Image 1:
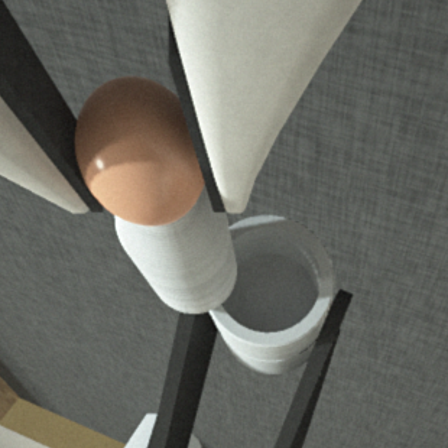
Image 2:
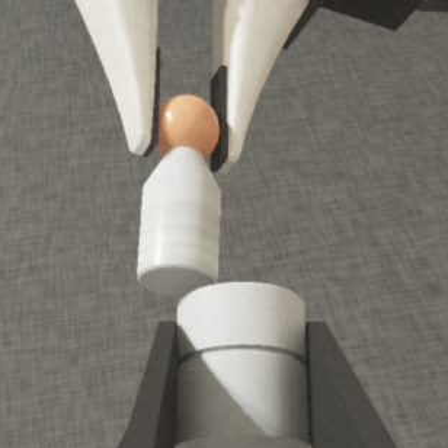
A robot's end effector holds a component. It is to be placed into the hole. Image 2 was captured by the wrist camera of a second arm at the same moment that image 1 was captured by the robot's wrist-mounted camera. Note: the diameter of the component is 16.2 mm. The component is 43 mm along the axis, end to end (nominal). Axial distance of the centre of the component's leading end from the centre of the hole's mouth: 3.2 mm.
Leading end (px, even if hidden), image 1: (194, 271)
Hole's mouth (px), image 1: (268, 280)
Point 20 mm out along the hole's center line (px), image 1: (262, 231)
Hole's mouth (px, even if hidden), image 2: (240, 305)
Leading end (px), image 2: (177, 282)
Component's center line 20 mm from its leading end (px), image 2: (182, 193)
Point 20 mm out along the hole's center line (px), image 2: (239, 218)
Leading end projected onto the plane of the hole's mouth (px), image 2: (176, 296)
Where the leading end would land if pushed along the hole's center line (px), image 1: (197, 277)

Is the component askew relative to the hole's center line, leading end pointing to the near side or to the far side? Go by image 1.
Far side

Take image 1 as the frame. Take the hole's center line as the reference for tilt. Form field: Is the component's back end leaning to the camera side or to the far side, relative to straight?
The back end leans 2° to the camera side.

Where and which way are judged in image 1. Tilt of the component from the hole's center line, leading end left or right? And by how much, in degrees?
1 degree left

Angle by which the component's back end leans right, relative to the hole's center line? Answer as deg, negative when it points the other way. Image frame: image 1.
1

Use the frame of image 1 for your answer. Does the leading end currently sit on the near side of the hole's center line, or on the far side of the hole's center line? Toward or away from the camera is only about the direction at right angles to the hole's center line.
Far side

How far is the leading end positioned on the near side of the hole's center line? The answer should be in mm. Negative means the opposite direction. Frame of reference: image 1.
-5

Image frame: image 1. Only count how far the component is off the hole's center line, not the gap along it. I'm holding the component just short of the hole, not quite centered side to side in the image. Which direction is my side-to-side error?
Leftward.

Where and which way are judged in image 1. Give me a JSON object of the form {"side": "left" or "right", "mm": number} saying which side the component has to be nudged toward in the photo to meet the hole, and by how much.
{"side": "right", "mm": 13}
